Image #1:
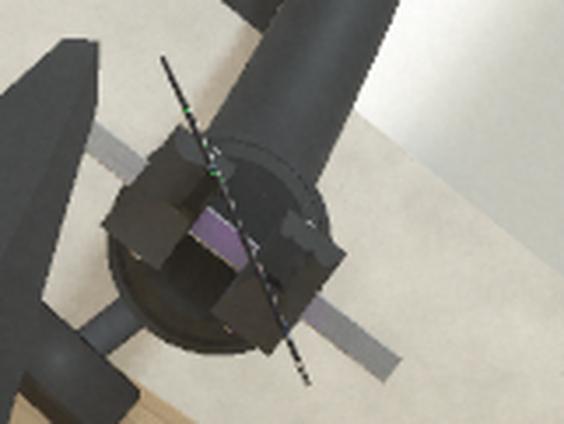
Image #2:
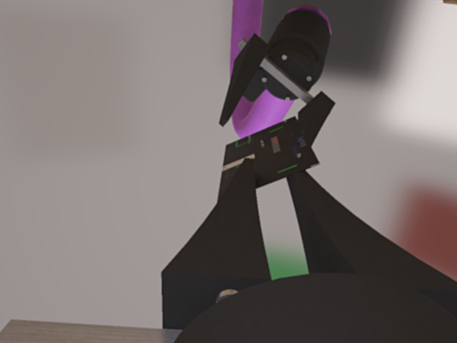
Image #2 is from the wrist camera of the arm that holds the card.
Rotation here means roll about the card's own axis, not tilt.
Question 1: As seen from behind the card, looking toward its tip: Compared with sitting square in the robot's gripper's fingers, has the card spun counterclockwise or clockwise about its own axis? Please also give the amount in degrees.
28 degrees counterclockwise
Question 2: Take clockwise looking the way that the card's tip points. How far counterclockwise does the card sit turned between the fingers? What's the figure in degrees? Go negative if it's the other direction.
28
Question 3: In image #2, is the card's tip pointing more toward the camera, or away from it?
Away
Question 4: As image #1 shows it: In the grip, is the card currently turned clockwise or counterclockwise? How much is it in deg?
28 degrees clockwise
